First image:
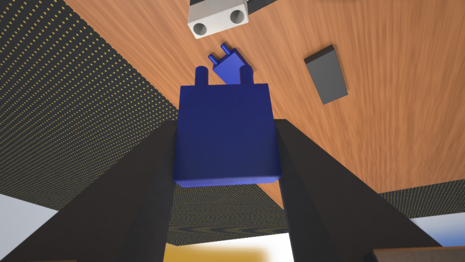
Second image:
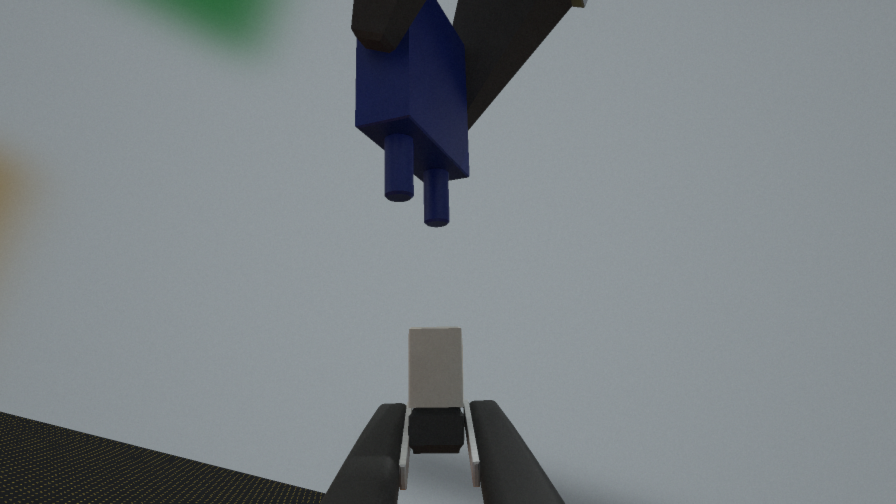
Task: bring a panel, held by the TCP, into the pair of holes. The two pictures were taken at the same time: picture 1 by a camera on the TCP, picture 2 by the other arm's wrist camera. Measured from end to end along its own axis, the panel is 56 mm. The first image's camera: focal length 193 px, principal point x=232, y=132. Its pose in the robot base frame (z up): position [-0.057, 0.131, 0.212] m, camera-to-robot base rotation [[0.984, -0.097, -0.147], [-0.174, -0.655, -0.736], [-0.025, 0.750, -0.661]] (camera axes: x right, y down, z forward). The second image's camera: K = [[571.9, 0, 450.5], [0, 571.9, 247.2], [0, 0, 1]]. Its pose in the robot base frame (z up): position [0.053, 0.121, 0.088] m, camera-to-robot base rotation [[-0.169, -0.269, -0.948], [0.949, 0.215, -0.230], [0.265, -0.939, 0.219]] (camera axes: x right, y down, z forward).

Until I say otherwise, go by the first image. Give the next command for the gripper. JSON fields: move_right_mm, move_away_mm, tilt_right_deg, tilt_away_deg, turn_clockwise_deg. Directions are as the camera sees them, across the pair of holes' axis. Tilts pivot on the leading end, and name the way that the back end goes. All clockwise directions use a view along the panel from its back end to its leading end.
{"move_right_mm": -2.9, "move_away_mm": -3.5, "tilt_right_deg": -1, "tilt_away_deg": 0, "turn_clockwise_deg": -19}
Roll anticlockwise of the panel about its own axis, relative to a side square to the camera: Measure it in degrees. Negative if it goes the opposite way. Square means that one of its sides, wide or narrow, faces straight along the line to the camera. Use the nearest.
-1
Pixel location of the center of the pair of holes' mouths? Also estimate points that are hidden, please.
x=218, y=23
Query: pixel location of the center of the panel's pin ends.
x=223, y=69
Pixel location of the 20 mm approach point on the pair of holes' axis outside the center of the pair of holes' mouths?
x=217, y=49
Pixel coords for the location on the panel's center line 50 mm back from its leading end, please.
x=228, y=167
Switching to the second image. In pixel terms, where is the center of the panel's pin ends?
x=419, y=212
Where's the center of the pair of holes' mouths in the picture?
x=438, y=336
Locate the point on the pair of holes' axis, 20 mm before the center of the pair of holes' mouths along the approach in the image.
x=438, y=251
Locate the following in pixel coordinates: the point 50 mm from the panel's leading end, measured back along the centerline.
x=416, y=29
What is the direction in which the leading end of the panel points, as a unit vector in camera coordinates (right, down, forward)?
[0.03, 0.97, -0.25]
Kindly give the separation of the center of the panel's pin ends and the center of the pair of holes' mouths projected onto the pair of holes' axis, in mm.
29 mm
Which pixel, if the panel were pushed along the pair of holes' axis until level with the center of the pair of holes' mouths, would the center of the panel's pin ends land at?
x=419, y=336
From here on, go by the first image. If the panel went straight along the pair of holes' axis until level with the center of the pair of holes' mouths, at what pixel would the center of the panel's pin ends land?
x=223, y=29
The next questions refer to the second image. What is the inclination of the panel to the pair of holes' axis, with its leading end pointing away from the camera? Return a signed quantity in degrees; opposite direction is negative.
1
